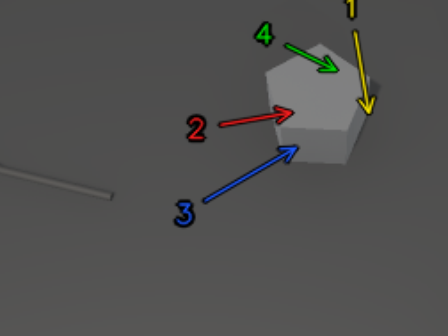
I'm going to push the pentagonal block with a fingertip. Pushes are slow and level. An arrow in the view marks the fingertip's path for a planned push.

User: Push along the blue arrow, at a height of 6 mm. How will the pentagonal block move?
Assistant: It slides, and turns counterclockwise by about 20° (seen from above).
